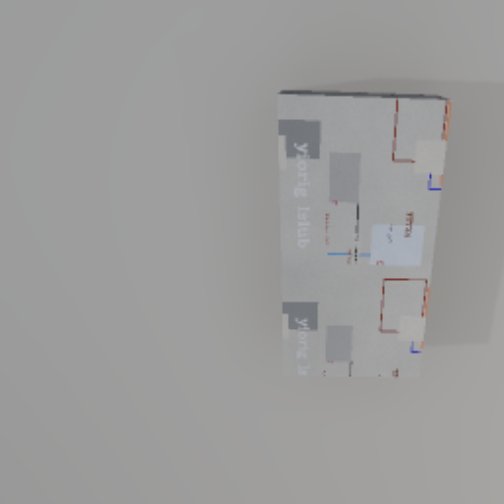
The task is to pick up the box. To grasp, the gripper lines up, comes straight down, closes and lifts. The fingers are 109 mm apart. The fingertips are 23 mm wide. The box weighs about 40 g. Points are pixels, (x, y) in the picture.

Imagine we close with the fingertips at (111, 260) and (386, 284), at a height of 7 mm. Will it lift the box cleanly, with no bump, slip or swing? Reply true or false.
false
